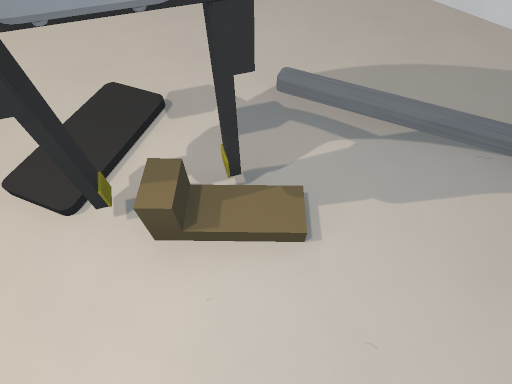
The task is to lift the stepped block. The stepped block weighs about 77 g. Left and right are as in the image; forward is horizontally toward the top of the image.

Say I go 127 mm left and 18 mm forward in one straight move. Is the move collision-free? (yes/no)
yes
